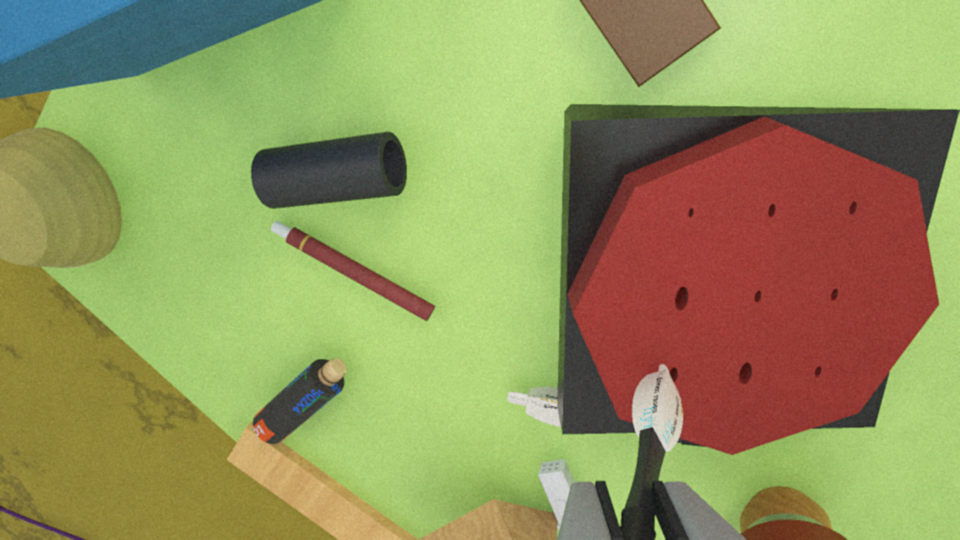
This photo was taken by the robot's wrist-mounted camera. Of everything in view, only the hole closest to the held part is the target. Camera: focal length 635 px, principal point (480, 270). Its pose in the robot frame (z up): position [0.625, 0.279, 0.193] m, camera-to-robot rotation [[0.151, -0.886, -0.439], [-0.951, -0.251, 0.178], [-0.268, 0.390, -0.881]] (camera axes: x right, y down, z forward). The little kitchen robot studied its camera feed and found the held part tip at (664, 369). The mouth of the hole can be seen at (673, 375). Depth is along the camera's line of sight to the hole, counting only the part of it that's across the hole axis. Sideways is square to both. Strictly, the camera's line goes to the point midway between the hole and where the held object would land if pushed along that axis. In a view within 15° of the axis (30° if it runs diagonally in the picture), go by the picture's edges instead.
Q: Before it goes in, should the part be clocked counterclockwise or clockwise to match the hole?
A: clockwise
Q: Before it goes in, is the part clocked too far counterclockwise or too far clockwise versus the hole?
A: counterclockwise
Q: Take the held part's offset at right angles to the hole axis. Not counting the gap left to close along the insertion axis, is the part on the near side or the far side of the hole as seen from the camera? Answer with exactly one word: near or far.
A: near
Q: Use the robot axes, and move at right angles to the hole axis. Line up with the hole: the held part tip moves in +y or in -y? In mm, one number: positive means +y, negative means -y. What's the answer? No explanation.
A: -3.0
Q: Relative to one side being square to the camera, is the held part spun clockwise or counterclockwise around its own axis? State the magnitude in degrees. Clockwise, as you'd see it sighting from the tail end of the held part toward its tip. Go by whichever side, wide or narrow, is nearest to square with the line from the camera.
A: counterclockwise, 33°
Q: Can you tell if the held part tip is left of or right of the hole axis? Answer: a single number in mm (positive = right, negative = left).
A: -1.3
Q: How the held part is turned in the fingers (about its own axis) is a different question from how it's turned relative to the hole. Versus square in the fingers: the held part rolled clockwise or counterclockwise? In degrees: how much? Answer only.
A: counterclockwise, 31°
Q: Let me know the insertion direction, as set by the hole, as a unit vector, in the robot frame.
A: [-0.05, 0.26, -0.96]
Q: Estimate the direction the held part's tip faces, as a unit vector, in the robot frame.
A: [-0.01, -0.08, -1.00]
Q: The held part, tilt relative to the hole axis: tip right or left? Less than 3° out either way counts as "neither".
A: right
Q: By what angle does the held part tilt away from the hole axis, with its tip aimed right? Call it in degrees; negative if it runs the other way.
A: 17
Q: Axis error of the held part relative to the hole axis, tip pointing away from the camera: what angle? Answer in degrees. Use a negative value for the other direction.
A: 11
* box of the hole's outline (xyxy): [668, 367, 677, 382]
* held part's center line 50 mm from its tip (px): (644, 487)
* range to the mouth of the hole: 18.8 cm
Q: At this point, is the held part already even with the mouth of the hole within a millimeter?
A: yes
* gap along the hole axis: 0.5 mm
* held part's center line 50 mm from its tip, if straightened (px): (730, 501)
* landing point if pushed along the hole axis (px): (664, 368)
